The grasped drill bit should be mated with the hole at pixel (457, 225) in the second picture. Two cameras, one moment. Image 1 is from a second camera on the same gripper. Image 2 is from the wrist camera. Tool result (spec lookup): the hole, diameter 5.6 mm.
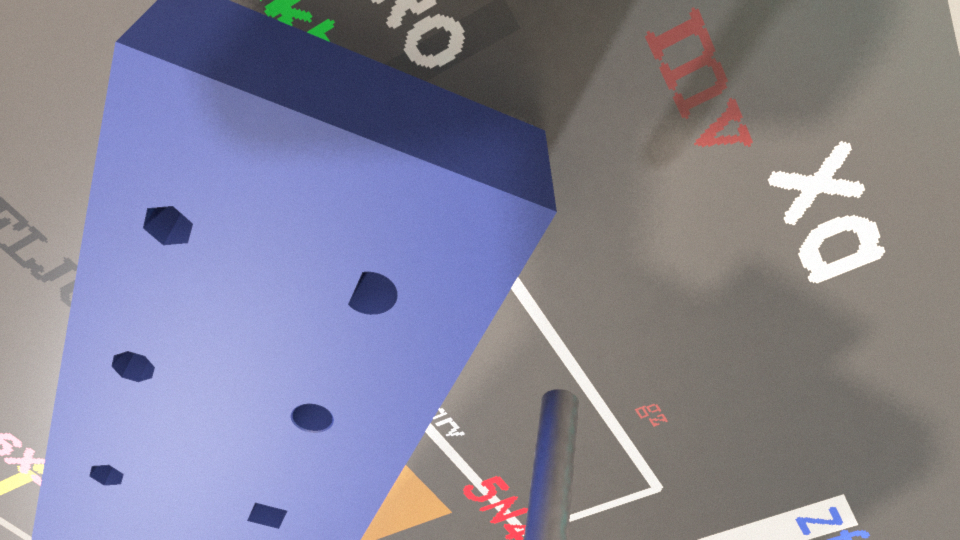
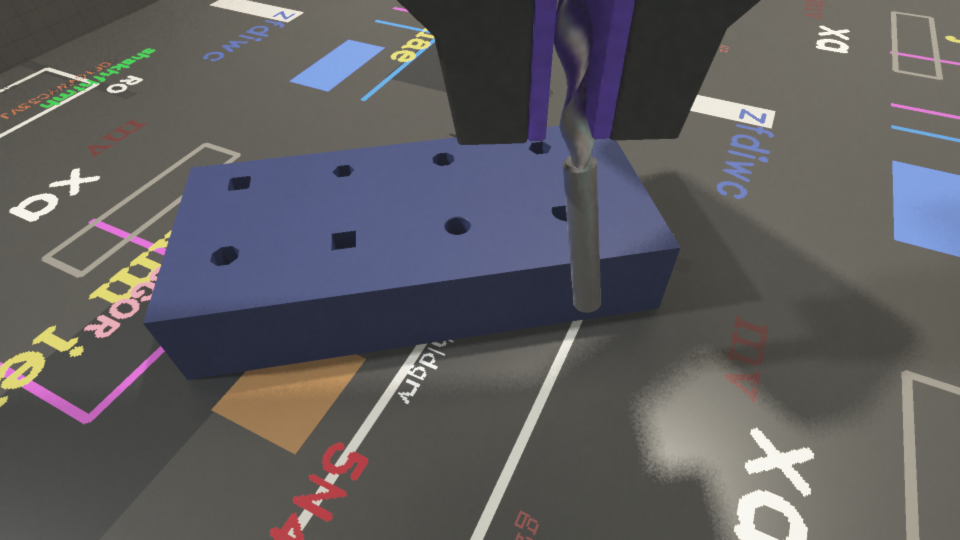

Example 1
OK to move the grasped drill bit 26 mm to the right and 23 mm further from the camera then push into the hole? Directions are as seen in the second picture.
No. That move goes the wrong way. Tilt the grasped drill bit's rear end 9° to the right and 4° nearer to the camera, pivoting on its leading end. Move the grasped drill bit 26 mm to the left and 23 mm further from the camera. Then push it straight in.
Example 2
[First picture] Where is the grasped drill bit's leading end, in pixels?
(560, 398)
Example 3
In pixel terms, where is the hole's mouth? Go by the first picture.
(312, 418)
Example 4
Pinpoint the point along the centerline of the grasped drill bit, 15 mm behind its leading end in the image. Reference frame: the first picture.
(550, 497)
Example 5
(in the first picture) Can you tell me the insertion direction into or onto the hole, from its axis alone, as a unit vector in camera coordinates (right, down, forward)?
[0.00, -0.60, 0.80]
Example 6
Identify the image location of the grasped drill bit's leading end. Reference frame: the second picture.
(587, 304)
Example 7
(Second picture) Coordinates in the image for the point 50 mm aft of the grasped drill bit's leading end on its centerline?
(571, 21)
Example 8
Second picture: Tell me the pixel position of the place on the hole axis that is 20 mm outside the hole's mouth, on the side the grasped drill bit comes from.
(452, 147)
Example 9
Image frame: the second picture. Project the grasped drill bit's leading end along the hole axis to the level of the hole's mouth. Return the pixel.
(585, 313)
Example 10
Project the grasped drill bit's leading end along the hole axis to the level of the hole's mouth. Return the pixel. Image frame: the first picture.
(558, 384)
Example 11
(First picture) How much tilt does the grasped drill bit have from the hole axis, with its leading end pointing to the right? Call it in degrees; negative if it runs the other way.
9
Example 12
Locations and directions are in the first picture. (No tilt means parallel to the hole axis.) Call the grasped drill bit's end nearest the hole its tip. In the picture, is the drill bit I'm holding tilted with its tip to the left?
No
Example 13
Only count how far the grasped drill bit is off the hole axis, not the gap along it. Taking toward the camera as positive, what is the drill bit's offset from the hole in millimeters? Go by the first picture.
9 mm
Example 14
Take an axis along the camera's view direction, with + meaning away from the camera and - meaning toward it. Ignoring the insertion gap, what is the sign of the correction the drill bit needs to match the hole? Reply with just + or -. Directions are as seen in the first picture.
+
